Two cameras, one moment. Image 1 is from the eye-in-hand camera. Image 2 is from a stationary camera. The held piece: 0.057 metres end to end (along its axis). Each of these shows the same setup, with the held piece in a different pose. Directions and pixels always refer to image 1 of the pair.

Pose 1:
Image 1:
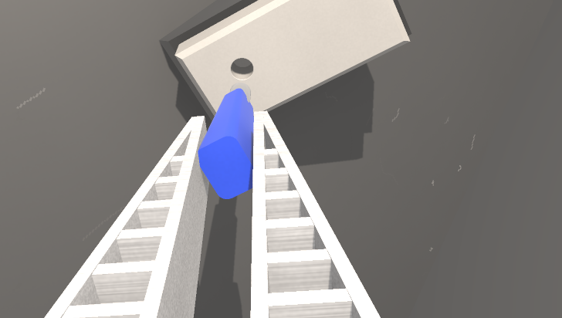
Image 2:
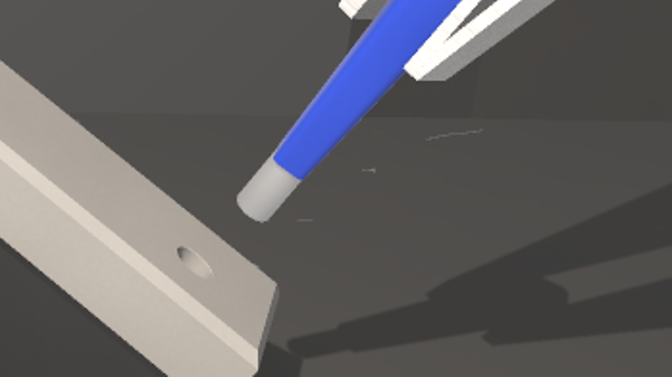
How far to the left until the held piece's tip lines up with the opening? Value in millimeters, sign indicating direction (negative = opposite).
0

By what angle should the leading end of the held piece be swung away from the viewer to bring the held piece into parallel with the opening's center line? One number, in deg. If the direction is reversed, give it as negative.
-7.0

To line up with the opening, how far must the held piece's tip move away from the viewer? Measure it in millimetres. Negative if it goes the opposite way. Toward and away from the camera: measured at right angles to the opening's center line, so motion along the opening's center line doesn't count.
-2

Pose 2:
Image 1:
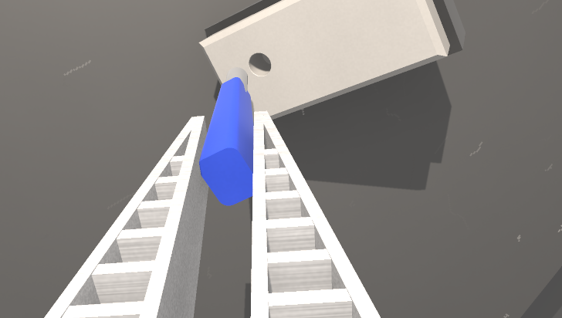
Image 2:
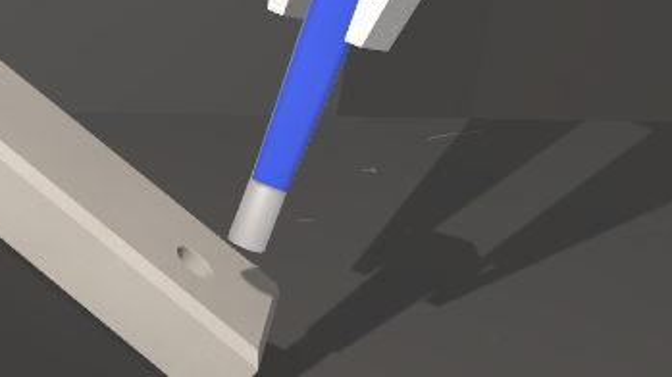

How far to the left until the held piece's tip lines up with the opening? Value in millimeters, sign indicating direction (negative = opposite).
-4

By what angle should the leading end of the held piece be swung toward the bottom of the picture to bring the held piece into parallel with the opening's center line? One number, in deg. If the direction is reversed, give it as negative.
1.2

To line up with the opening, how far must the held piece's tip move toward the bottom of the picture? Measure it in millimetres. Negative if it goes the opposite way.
-2

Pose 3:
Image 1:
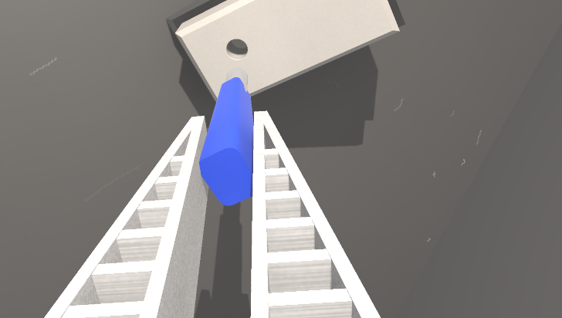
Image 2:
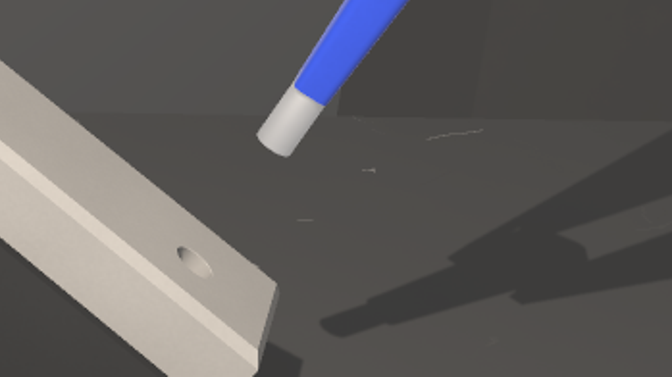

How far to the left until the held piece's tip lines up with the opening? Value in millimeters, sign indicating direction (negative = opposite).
3

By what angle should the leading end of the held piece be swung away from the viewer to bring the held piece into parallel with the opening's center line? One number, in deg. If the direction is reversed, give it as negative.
-3.1

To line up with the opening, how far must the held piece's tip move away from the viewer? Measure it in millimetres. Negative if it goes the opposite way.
2

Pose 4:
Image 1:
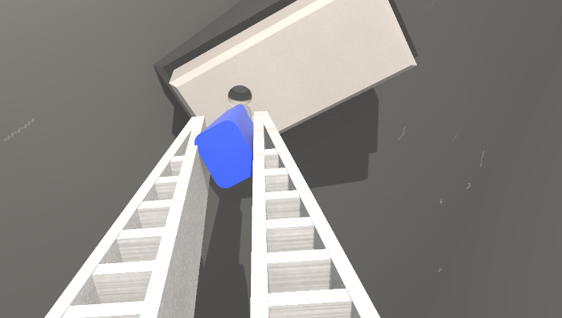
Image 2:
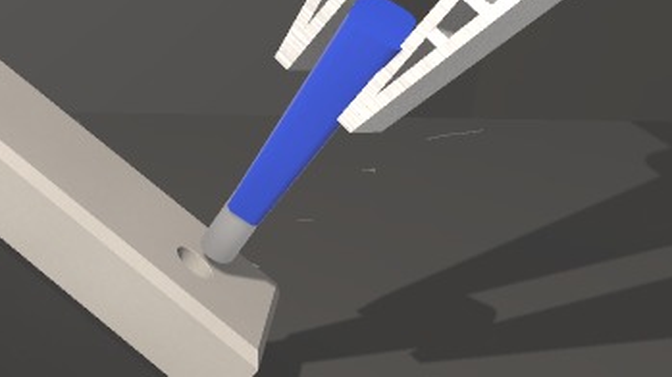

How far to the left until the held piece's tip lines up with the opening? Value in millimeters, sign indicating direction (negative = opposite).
1

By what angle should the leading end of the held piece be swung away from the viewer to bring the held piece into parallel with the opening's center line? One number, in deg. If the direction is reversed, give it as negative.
-16.7

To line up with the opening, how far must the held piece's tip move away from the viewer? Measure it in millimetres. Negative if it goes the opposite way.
-5
